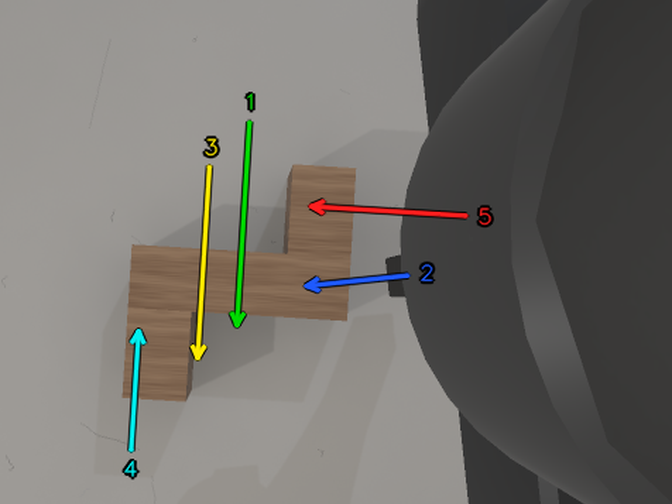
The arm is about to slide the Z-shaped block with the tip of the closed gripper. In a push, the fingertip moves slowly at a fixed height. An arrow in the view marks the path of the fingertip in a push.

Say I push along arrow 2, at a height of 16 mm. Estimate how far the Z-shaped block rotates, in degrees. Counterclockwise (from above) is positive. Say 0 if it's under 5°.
0
